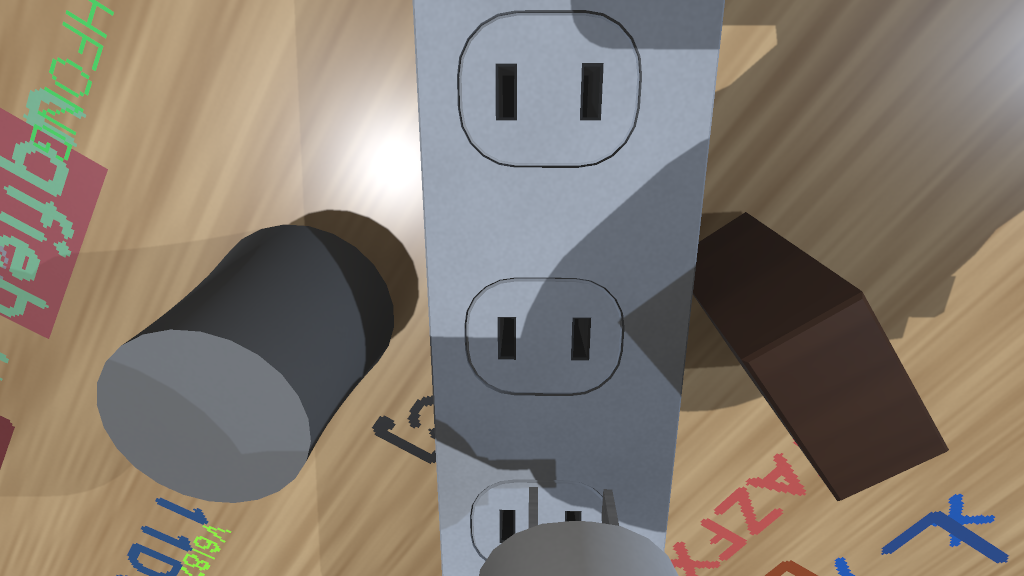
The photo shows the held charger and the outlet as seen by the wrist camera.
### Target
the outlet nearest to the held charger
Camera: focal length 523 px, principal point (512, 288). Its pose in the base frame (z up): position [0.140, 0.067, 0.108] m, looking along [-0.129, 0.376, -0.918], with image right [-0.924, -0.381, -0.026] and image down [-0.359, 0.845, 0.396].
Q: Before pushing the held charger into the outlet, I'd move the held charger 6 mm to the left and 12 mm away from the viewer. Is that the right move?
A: No. Swing the held charger's back end 3° toward the viewer, pivoting on its leading end. Then make that move, and guide it straight in.
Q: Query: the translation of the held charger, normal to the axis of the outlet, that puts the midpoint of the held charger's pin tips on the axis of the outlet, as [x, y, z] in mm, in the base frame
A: [-0.3, 13.3, 1.2]
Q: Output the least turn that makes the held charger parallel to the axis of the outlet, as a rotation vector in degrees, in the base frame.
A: [3, 0, 0]
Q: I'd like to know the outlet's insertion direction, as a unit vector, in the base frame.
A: [-0.04, 0.09, -0.99]
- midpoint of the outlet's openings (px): (540, 527)
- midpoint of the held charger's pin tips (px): (569, 501)
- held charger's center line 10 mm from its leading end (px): (573, 547)
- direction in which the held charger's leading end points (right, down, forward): [0.04, -0.35, 0.94]
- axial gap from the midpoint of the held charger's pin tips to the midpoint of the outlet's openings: 7 mm
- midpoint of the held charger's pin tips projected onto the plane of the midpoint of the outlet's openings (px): (566, 473)
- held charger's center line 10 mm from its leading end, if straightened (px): (574, 545)
